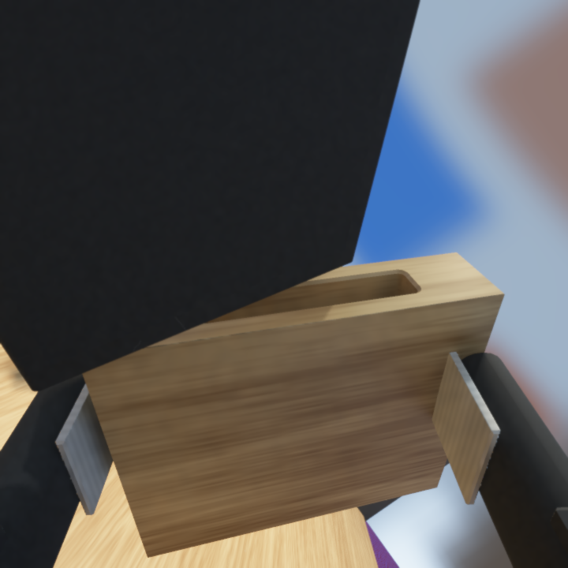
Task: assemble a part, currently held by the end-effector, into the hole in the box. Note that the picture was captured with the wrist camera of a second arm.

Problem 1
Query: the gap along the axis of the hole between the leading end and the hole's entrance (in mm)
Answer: 4.5 mm
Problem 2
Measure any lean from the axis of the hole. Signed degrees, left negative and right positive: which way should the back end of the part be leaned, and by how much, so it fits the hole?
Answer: -3°
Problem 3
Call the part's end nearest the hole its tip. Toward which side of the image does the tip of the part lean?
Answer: Left
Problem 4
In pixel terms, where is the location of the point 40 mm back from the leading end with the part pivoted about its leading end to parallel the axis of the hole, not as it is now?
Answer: [182, 46]
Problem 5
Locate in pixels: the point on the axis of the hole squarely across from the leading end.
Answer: [271, 280]
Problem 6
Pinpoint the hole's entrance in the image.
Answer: [272, 299]
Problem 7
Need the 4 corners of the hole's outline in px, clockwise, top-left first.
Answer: [114, 308], [402, 270], [420, 290], [110, 335]
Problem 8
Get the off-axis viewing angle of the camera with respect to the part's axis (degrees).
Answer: 41°
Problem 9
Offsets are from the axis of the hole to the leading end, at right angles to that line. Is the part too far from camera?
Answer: No
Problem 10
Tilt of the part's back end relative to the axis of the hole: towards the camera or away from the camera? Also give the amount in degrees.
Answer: Towards, 13°
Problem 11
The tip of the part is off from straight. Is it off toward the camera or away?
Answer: away
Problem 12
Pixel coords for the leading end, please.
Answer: [211, 304]
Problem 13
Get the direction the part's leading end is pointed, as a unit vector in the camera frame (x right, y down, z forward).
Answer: [-0.07, 0.69, 0.72]
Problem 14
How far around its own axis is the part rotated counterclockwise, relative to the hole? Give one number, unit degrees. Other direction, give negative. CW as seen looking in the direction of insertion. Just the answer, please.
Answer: 19
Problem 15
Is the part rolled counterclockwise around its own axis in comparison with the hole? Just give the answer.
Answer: Yes
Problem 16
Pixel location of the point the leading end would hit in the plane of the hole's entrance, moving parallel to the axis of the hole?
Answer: [213, 324]
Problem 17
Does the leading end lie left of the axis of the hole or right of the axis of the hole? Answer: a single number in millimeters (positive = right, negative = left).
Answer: -11.4
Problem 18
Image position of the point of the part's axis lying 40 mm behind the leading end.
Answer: [194, 65]
